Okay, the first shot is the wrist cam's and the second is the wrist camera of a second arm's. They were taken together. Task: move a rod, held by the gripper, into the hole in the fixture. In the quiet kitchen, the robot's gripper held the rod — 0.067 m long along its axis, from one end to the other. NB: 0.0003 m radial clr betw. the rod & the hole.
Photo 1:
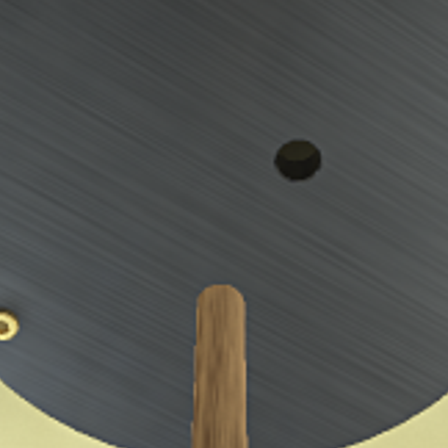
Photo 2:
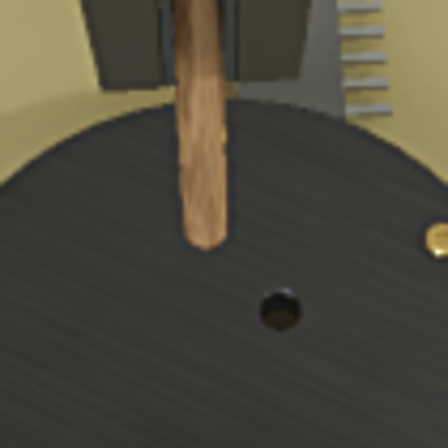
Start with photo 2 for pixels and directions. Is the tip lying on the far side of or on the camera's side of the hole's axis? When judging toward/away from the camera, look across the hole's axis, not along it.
Camera's side

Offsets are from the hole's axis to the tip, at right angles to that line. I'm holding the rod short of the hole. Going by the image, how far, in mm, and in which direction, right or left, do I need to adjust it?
10.6 mm, right
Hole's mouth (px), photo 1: (298, 161)
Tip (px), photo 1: (220, 304)
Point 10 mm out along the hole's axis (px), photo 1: (301, 194)
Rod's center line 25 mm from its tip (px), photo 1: (219, 431)
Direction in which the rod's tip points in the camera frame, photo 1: [-0.01, -0.57, 0.82]
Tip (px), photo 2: (205, 228)
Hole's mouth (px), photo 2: (280, 310)
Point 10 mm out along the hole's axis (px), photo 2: (281, 280)
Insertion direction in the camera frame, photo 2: [-0.04, 0.37, 0.93]
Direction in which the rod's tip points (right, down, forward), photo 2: [-0.04, 0.37, 0.93]
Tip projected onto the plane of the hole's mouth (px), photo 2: (210, 333)
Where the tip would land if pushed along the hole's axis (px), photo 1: (221, 179)
